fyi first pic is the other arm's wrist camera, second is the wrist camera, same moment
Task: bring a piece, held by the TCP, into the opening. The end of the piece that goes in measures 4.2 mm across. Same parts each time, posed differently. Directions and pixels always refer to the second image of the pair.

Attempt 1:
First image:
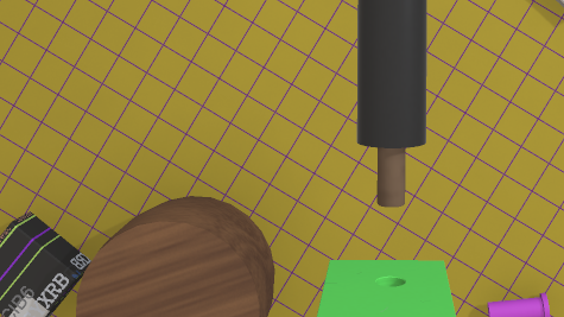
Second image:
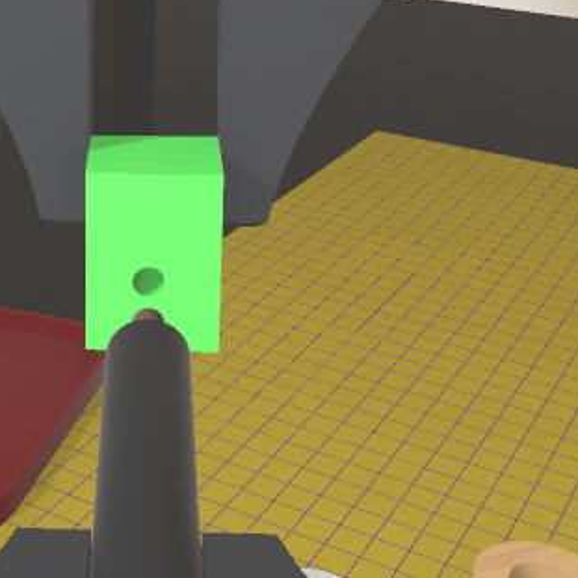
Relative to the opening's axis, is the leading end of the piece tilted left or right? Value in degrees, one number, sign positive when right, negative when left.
0
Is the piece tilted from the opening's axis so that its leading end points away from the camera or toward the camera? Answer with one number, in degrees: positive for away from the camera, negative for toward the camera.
0
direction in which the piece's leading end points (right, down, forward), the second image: [0.04, -0.26, 0.97]

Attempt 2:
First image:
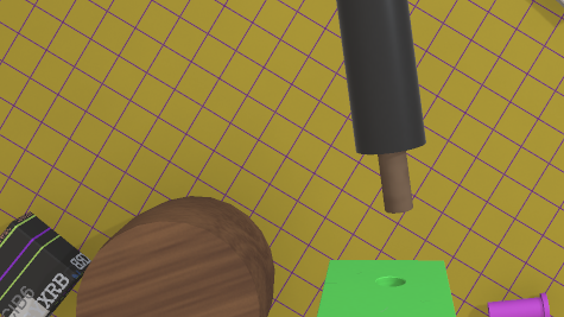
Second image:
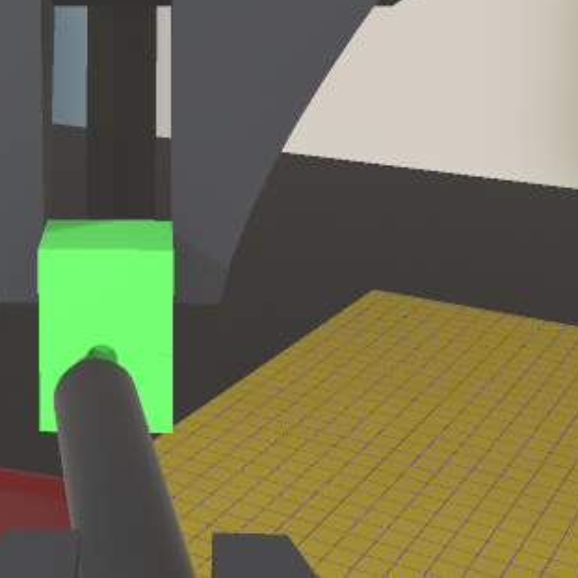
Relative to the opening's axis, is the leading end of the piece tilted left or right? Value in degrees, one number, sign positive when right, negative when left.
-8
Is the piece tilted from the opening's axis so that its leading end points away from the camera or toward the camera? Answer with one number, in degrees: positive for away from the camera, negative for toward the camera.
1
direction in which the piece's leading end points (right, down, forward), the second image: [-0.09, -0.12, 0.99]

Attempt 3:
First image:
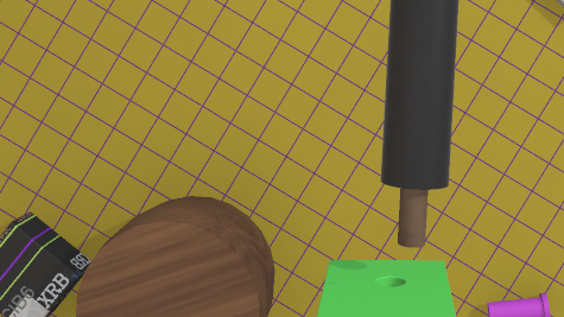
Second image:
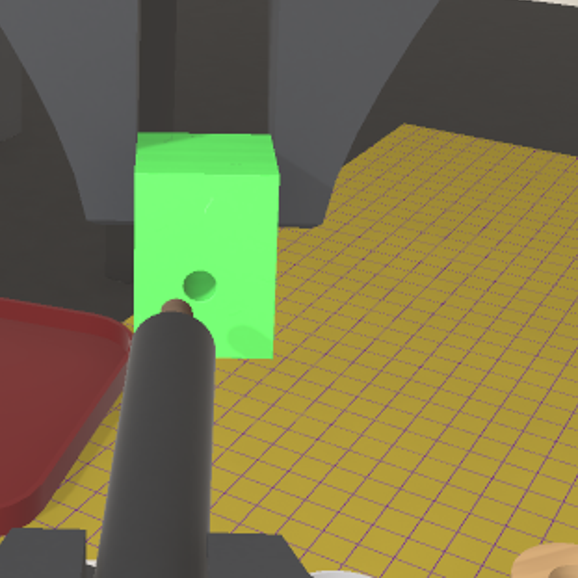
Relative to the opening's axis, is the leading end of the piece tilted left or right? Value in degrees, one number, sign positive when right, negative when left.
3
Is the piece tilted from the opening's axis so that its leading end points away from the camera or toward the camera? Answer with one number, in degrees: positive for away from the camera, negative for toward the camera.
-1
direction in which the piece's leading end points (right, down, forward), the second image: [0.10, -0.29, 0.95]

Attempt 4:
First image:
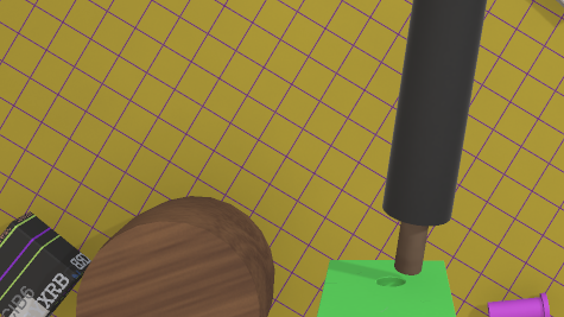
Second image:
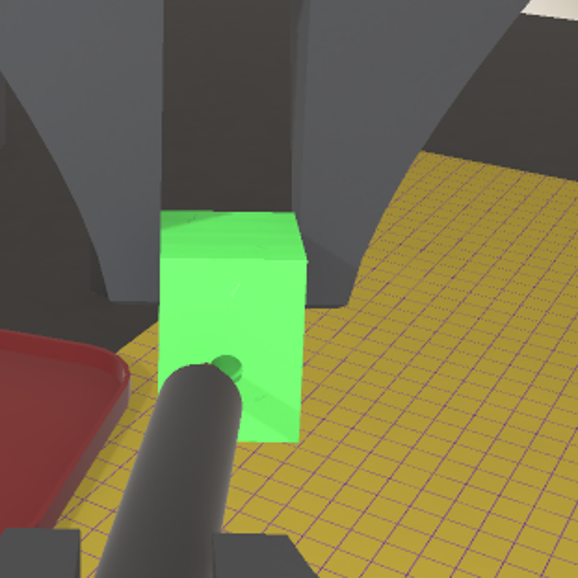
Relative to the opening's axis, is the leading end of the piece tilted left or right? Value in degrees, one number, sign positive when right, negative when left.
7
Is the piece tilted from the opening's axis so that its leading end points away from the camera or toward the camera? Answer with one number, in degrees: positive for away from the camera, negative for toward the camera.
10
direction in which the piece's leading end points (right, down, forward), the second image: [0.17, -0.10, 0.98]

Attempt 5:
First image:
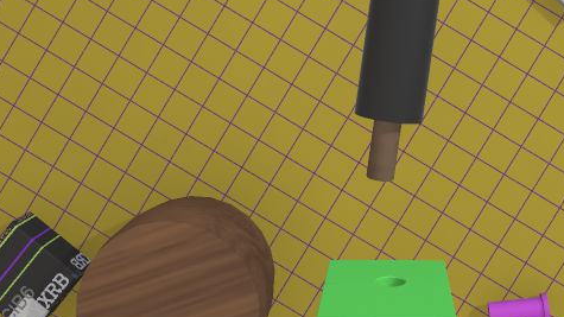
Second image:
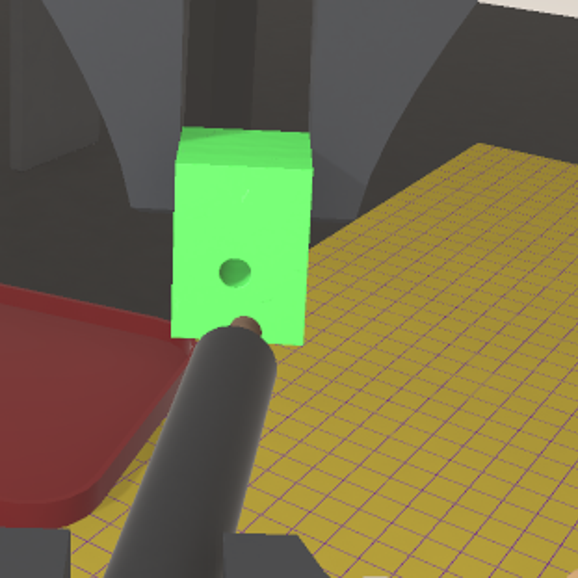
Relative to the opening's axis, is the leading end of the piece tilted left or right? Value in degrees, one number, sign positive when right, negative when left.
8
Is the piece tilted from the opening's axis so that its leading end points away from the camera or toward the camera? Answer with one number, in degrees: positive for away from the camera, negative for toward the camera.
0
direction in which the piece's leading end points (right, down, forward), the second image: [0.25, -0.24, 0.94]

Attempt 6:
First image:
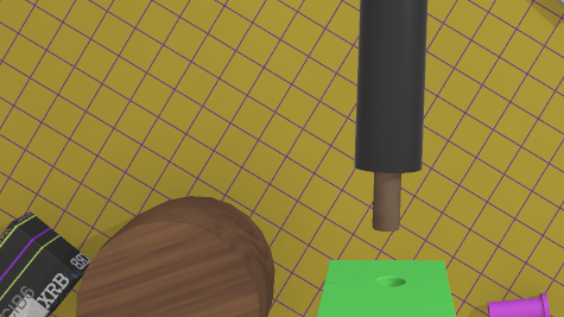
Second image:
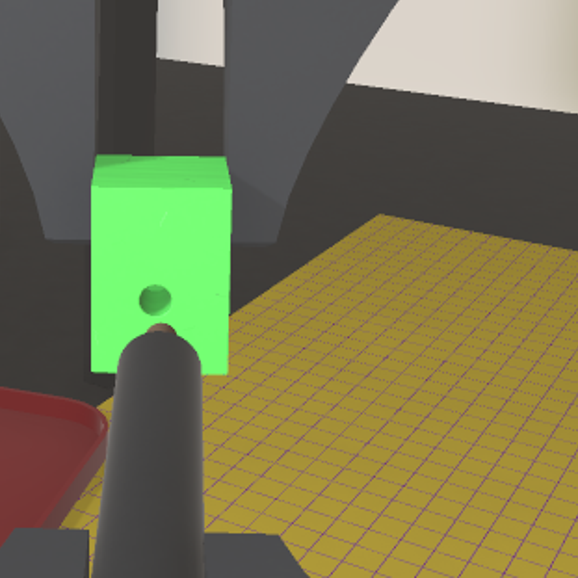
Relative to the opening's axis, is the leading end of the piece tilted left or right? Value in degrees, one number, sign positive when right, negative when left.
2
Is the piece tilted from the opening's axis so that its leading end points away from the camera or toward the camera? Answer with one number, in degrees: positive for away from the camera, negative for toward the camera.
-2
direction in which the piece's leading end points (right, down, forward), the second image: [0.07, -0.22, 0.97]
